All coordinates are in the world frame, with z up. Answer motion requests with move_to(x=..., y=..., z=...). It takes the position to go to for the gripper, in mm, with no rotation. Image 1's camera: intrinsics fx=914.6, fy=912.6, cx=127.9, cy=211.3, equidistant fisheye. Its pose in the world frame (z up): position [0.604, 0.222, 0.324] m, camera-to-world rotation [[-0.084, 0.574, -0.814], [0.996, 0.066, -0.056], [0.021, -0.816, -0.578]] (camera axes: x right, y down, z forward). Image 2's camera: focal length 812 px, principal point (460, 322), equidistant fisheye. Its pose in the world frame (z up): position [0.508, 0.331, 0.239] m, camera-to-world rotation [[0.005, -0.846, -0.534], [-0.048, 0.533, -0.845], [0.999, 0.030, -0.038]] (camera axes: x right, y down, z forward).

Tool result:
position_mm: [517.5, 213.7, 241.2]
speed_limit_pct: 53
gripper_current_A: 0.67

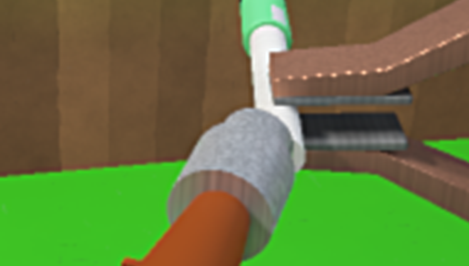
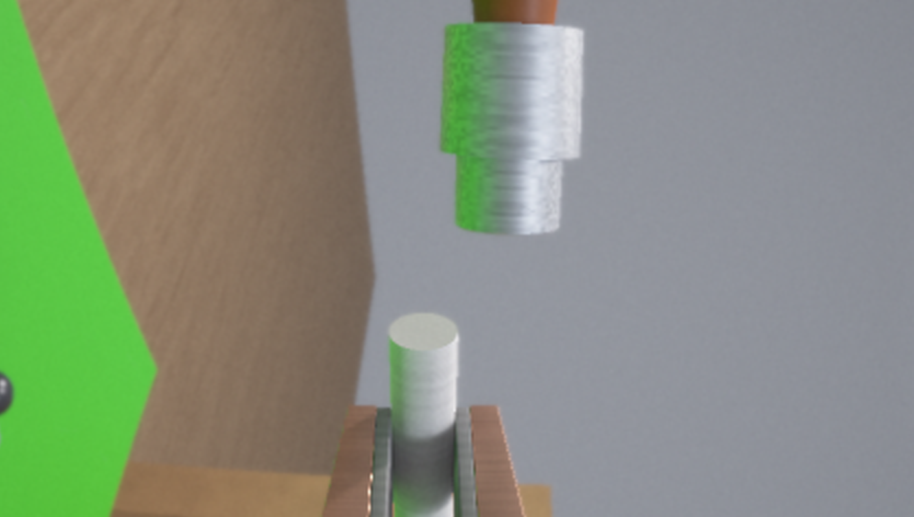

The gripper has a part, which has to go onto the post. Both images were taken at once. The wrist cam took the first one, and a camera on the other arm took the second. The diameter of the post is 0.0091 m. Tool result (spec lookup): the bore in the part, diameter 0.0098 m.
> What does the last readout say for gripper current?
0.67 A
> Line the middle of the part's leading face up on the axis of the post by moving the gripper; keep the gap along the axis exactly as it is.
move_to(x=517.7, y=220.2, z=231.0)
